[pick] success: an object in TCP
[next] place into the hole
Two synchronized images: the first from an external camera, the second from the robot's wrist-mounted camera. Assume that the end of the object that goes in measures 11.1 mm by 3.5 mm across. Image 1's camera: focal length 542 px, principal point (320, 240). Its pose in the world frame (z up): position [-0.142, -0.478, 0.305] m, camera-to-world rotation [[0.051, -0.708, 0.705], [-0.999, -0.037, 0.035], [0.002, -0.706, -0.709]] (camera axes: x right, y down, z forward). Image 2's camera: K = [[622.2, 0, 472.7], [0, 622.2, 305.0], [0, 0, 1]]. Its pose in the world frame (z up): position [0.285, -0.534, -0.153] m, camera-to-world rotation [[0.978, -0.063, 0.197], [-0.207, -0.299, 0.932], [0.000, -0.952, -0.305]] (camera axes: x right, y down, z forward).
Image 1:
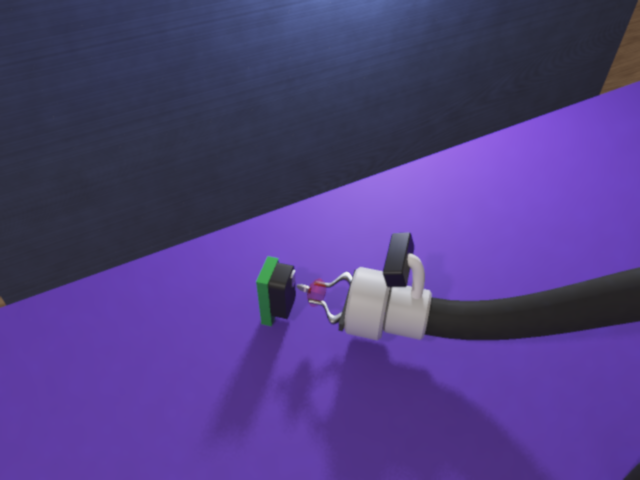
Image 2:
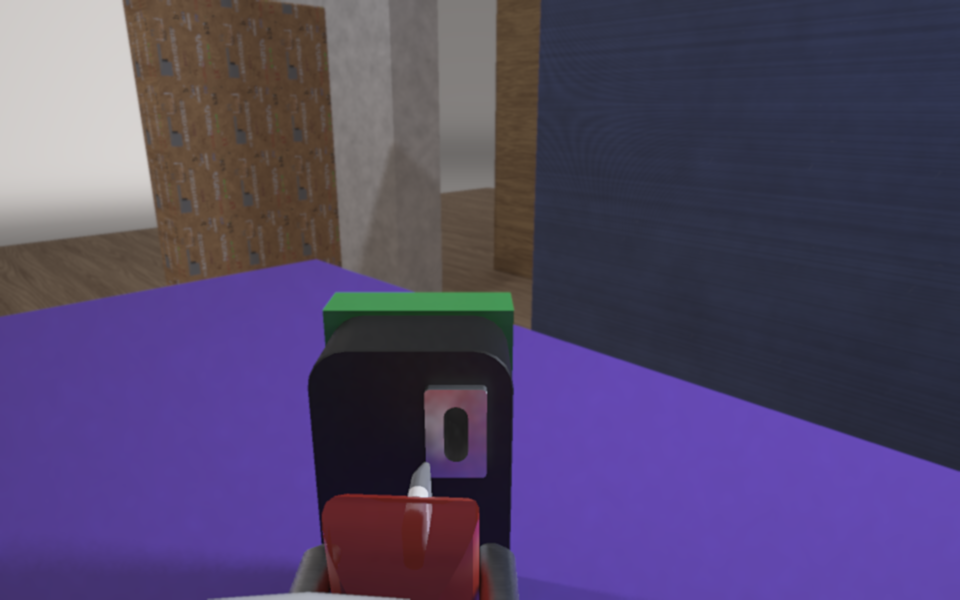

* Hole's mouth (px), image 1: (293, 279)
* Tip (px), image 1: (296, 286)
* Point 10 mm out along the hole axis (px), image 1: (301, 280)
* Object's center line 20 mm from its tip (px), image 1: (311, 291)
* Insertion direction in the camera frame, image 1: [-0.97, -0.18, 0.18]
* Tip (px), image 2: (426, 471)
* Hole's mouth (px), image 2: (456, 435)
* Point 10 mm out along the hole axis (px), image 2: (454, 461)
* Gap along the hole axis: 5.2 mm
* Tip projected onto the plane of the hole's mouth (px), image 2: (428, 457)
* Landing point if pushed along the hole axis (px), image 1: (292, 285)
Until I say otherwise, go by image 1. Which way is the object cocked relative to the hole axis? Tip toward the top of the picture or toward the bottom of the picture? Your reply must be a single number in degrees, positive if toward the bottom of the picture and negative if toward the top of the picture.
-7
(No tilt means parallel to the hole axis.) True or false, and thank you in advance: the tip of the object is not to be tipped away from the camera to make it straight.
False
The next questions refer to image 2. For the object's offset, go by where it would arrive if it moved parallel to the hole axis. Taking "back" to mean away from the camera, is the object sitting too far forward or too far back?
too far back
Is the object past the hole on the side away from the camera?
Yes
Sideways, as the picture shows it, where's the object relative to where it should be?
Too far left
